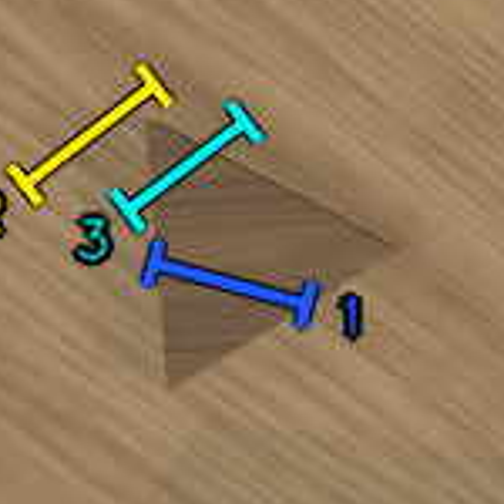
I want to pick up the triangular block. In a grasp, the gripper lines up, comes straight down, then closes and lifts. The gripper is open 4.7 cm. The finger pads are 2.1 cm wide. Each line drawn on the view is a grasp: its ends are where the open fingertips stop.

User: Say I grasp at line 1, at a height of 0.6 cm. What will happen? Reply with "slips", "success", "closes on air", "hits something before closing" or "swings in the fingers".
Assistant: hits something before closing
